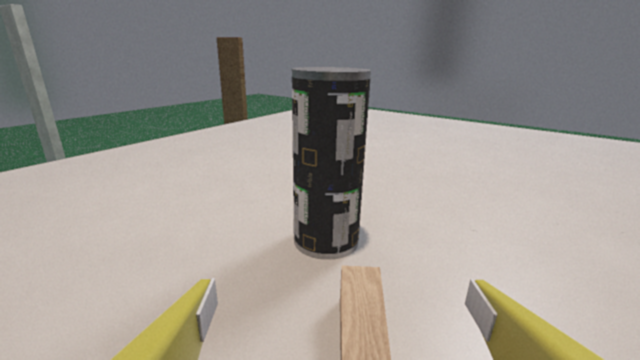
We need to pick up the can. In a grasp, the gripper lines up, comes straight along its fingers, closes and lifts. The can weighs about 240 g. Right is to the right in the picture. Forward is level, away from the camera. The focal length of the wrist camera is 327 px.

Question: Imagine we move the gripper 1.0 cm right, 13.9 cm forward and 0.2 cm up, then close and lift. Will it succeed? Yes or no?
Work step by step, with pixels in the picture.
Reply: Open fingertips: [284, 160] and [402, 162]
Their height above the table: 6.9 cm
Way in: clear.
The fingers overlap it by 2.7 cm from their tips.
Width at the pads: 5.2 cm
Once gripped, the pads press on it head-on.
Weight: about 240 g
Center of mass: [328, 163]
The pads can hold that.
Answer: Yes

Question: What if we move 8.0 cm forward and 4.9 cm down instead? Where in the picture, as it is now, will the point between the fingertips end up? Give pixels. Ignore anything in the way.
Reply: [331, 266]

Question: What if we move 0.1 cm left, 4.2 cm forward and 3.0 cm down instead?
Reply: [333, 280]

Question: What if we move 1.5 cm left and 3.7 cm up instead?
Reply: [301, 196]

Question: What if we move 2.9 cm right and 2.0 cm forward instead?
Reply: [409, 258]

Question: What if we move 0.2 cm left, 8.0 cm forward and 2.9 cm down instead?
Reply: [328, 239]

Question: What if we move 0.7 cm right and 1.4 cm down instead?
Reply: [360, 321]

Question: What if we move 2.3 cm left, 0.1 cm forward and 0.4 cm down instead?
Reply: [279, 296]

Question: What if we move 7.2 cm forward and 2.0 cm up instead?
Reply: [335, 169]
